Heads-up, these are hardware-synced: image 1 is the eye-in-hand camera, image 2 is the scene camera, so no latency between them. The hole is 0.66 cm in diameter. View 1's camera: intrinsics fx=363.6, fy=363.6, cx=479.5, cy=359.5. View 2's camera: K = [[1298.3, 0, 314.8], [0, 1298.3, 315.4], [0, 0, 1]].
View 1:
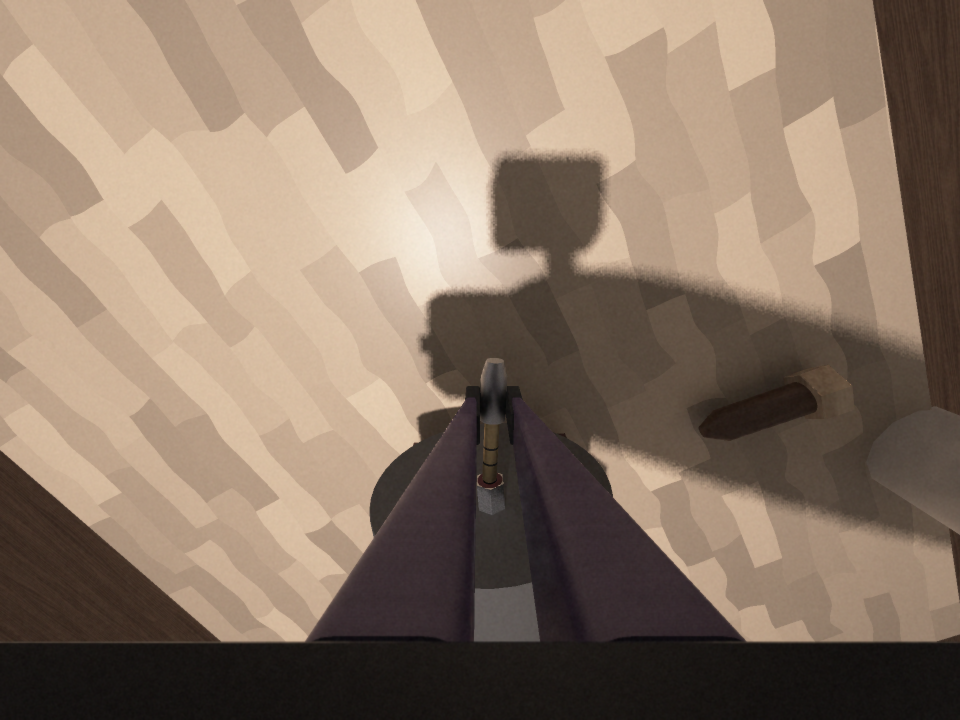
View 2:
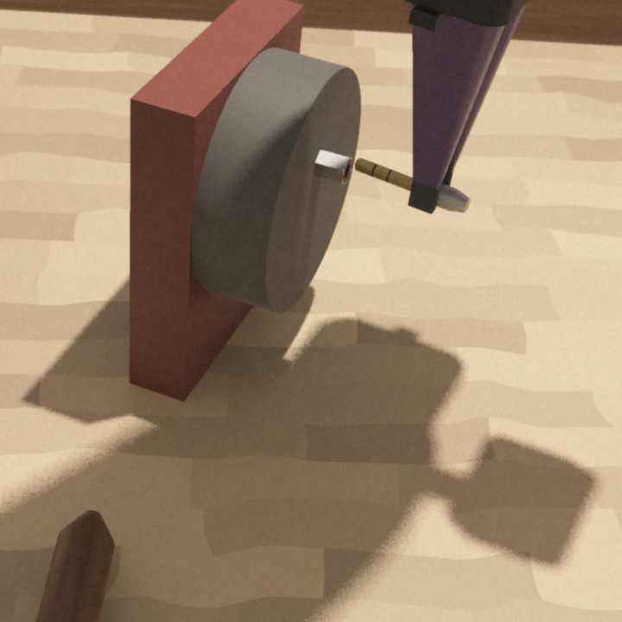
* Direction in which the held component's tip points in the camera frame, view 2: [-0.88, -0.37, 0.29]
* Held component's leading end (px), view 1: [489, 479]
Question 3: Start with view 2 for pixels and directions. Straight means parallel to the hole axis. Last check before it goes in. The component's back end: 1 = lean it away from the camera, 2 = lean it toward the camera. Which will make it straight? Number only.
1
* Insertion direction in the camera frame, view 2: [-0.93, -0.30, 0.23]
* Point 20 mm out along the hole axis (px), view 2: [387, 182]
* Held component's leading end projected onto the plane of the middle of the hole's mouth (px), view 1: [489, 487]
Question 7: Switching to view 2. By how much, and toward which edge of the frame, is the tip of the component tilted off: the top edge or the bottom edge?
4° toward the top edge
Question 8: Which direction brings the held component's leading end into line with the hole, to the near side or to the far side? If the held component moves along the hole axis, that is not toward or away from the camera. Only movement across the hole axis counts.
Far side
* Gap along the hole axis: 4.0 mm
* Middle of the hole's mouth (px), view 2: [347, 170]
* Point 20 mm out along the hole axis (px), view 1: [487, 442]
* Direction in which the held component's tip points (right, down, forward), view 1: [-0.03, 0.95, 0.31]
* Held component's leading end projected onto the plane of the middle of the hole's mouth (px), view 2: [348, 161]
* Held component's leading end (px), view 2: [356, 163]
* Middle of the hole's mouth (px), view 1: [489, 479]
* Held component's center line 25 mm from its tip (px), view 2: [405, 182]
